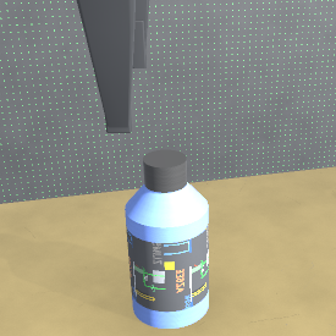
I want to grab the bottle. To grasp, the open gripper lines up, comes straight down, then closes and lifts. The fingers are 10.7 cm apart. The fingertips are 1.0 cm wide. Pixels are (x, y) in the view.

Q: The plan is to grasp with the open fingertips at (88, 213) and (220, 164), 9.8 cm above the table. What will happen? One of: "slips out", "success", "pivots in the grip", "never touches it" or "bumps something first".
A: success
